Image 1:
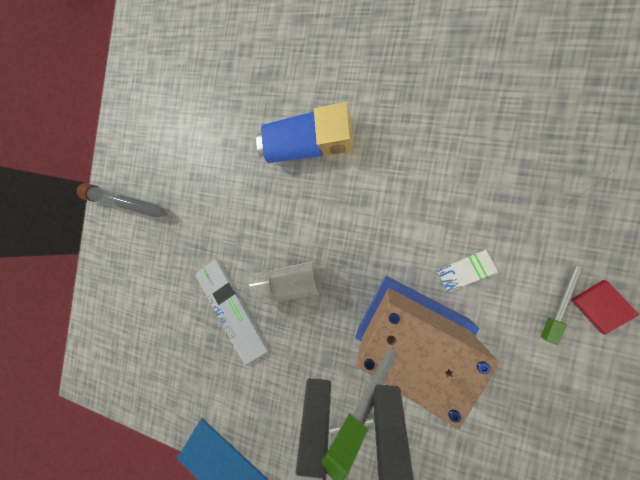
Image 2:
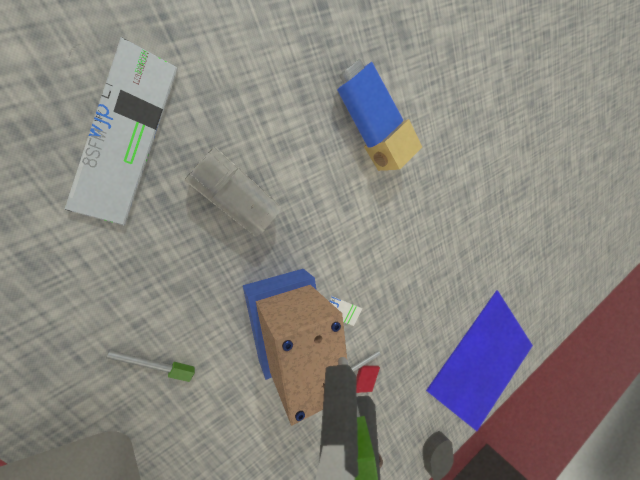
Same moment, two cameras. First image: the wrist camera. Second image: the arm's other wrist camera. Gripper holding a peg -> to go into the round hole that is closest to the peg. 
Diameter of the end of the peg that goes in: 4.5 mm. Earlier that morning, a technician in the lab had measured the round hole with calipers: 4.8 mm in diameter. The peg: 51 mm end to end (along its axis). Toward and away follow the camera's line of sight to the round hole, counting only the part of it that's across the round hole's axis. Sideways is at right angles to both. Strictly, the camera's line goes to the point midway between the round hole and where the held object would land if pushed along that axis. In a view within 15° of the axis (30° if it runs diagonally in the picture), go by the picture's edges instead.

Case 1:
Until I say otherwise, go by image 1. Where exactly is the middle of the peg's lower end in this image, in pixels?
[391, 353]
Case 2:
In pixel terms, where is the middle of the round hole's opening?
[391, 340]
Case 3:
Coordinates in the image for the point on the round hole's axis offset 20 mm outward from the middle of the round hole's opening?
[392, 357]
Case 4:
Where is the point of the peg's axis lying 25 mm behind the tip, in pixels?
[369, 397]
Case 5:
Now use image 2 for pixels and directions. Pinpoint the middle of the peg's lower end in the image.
[342, 361]
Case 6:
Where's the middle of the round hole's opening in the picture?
[318, 339]
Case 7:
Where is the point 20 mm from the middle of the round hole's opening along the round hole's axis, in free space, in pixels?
[336, 362]
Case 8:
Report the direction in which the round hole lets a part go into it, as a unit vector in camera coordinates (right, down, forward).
[-0.42, -0.19, 0.89]
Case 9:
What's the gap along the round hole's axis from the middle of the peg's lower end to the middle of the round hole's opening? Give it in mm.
23 mm
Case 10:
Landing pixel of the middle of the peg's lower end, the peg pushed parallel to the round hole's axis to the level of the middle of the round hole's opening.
[321, 335]
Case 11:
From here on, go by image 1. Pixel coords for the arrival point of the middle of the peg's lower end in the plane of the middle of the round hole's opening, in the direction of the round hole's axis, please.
[390, 335]
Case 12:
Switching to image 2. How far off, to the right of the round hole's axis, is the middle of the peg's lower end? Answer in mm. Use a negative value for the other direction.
+2
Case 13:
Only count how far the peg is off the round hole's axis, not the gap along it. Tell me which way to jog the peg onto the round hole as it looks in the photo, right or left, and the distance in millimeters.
Left, 2 millimeters
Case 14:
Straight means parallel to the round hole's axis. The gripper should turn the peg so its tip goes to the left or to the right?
So the tip goes to the left.
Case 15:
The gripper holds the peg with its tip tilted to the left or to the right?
The tip is tilted to the right.
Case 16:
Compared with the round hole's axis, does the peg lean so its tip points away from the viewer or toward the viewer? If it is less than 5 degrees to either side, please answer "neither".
Away
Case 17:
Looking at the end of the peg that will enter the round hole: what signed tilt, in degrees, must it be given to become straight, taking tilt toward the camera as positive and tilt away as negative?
19°
